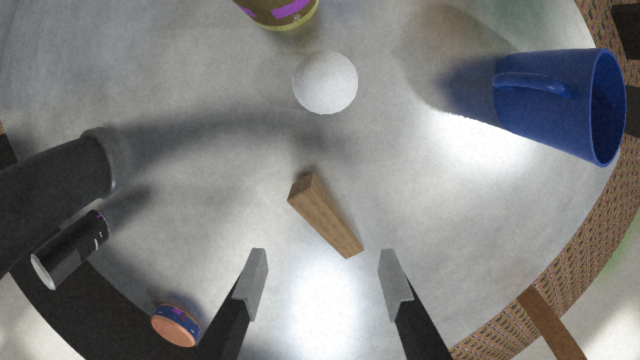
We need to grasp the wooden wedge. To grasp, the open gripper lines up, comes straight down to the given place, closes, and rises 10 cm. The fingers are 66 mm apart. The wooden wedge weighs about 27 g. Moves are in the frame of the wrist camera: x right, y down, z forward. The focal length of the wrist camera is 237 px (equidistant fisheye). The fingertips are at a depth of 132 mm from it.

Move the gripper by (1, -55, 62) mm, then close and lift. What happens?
A finger catches its edge, and pushes it aside.

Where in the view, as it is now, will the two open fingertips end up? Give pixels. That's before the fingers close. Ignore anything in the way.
(283, 170) and (362, 170)

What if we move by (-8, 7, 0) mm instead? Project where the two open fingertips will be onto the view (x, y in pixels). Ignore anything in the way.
(255, 269) and (365, 271)

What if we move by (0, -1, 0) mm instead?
(267, 258) and (378, 259)

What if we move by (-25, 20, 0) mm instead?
(230, 286) and (335, 292)

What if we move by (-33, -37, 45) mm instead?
(237, 193) and (322, 194)
